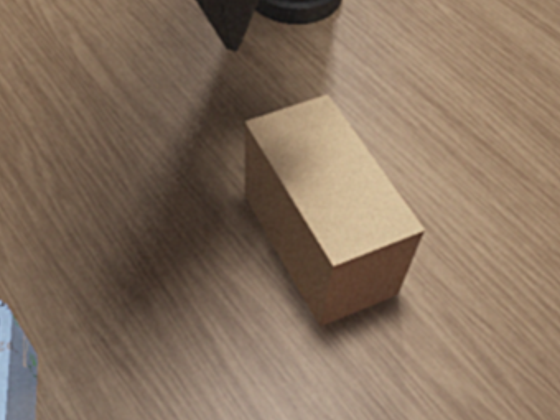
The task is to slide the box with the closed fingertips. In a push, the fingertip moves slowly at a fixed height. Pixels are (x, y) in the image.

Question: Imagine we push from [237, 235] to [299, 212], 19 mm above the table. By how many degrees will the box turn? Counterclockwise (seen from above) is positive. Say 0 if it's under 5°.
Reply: -10
